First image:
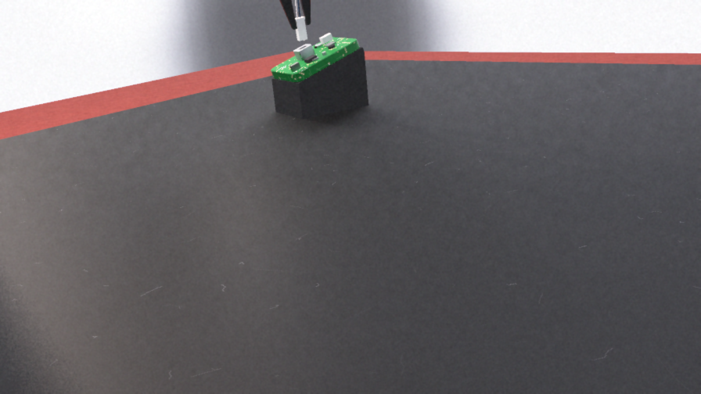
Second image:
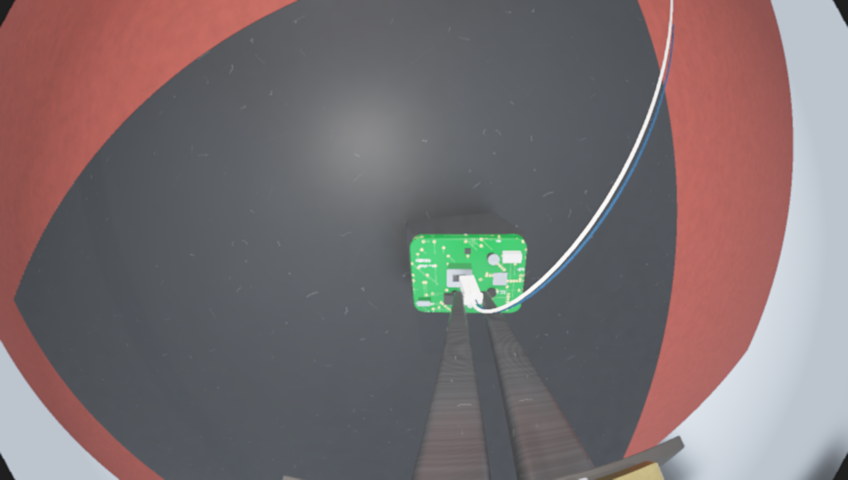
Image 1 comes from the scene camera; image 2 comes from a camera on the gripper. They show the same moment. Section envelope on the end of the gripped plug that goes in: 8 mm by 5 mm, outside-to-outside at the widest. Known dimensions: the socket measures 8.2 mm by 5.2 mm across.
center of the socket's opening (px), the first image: (302, 47)
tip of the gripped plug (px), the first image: (302, 39)
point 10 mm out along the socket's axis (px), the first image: (298, 37)
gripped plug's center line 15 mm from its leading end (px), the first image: (299, 23)
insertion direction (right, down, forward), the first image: [0.34, 0.83, 0.44]
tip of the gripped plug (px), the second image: (466, 279)
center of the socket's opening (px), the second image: (459, 278)
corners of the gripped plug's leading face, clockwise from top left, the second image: (459, 276), (473, 275), (472, 282), (459, 283)
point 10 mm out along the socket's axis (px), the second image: (458, 286)
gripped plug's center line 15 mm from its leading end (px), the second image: (471, 294)
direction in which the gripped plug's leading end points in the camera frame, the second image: [-0.07, -0.42, 0.91]
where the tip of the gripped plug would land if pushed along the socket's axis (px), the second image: (466, 274)
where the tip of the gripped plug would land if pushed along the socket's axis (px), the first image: (304, 45)
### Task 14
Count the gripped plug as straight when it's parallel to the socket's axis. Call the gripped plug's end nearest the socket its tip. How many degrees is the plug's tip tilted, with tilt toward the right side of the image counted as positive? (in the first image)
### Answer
-13°
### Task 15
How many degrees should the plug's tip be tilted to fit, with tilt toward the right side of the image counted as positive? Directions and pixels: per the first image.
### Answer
13°
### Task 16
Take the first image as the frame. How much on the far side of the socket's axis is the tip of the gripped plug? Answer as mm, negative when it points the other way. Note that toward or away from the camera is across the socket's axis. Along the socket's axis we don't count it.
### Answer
3.8
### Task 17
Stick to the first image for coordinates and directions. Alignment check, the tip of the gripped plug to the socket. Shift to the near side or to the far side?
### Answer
near side
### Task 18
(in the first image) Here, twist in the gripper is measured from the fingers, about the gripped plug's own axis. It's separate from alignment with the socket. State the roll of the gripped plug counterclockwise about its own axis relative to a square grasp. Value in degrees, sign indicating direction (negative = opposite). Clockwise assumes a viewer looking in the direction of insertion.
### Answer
0
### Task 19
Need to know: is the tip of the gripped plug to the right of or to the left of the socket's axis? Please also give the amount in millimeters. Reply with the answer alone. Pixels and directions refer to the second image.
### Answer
4.0 mm right
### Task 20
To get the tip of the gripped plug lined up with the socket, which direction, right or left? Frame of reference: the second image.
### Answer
left
